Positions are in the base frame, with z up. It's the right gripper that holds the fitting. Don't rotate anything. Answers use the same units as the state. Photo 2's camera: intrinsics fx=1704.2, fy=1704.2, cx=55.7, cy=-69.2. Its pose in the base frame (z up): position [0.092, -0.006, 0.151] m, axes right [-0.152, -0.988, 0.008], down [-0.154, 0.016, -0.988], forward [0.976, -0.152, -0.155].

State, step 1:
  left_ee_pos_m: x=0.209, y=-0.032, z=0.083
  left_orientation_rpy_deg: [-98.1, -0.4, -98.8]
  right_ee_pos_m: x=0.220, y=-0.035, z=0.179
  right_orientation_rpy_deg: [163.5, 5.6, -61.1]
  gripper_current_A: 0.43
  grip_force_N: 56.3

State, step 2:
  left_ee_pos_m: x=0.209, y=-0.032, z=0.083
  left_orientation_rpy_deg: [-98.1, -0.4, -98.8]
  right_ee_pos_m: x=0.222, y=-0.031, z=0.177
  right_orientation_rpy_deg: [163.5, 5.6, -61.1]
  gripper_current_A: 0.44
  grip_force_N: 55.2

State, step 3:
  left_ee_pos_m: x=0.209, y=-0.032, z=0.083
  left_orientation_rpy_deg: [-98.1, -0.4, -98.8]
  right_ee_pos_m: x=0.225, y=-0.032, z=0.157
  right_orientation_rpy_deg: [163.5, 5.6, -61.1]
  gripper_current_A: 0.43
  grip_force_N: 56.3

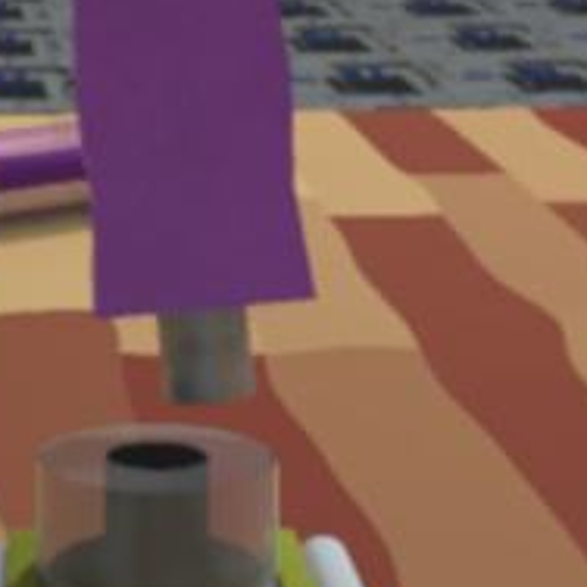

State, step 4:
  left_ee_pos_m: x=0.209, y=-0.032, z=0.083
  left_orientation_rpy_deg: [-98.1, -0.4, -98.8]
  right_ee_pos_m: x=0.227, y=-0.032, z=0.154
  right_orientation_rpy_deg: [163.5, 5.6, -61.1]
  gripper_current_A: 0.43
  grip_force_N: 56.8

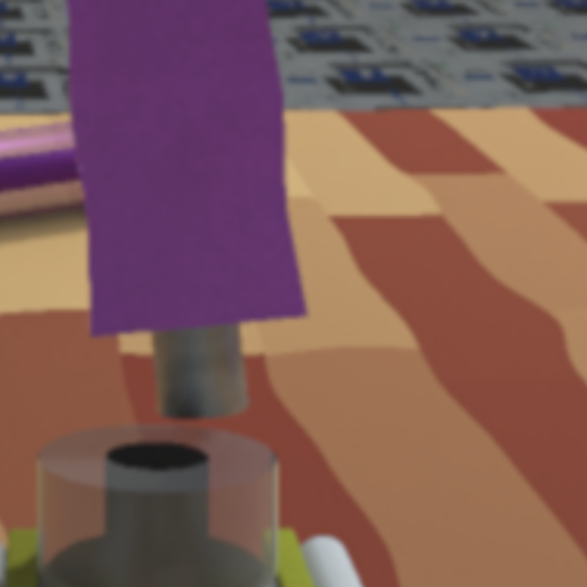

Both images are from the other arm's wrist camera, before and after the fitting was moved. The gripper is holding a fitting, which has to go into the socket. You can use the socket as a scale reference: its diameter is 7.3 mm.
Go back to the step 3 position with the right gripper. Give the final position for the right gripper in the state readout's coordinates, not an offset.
x=0.225, y=-0.032, z=0.157
